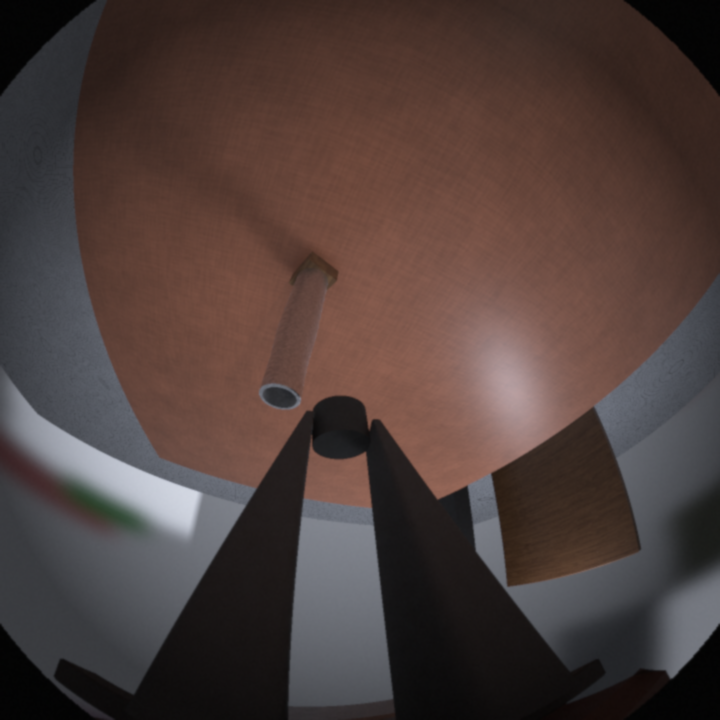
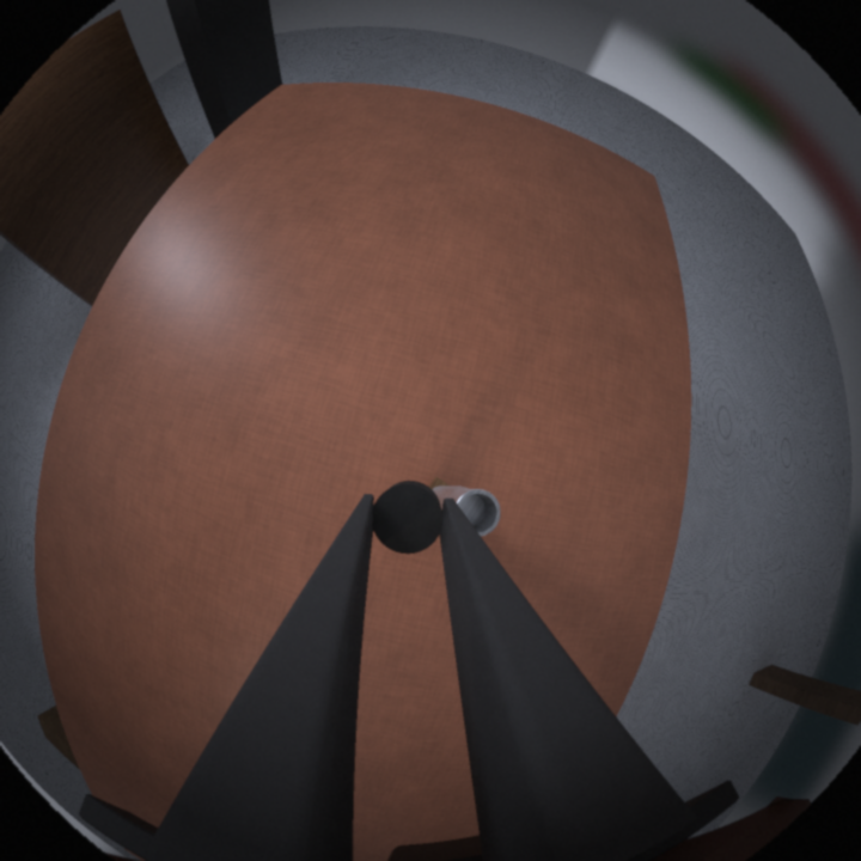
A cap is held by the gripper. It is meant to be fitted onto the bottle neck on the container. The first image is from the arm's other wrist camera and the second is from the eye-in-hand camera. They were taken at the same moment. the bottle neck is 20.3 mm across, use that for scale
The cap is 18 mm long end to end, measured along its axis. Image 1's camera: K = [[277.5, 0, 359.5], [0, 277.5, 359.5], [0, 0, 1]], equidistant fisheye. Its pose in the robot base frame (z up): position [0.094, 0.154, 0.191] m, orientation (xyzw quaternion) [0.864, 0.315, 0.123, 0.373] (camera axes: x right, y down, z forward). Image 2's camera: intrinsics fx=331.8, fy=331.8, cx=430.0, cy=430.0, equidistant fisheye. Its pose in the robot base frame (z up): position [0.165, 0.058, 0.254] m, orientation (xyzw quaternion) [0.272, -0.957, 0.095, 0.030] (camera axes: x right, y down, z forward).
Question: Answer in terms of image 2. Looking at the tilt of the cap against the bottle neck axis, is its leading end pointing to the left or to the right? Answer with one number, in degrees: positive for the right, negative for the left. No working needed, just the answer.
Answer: 7

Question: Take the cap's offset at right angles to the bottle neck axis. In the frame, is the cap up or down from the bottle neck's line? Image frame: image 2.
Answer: It's up from the line in the frame.

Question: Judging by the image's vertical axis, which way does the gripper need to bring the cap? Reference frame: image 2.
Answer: Down

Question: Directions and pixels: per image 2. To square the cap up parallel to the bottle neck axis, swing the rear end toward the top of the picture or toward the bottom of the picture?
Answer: Up

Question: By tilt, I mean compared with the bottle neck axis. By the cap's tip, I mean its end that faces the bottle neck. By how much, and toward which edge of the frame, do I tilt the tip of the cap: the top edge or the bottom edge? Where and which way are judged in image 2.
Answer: 5° toward the bottom edge
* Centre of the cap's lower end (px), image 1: [339, 412]
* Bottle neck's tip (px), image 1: [279, 398]
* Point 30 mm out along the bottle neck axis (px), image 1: [266, 456]
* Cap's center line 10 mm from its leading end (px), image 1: [340, 430]
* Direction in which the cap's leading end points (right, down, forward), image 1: [-0.10, -0.66, 0.74]
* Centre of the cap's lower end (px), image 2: [410, 511]
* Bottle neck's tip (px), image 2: [478, 513]
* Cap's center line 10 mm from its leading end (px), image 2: [408, 515]
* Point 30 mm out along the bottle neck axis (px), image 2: [500, 520]
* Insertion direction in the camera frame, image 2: [-0.11, 0.16, 0.98]
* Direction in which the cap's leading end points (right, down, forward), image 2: [0.01, 0.07, 1.00]
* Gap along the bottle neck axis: 3.0 mm
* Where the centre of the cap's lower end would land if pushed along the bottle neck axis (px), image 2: [409, 510]
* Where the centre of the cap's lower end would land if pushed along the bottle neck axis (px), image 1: [339, 407]
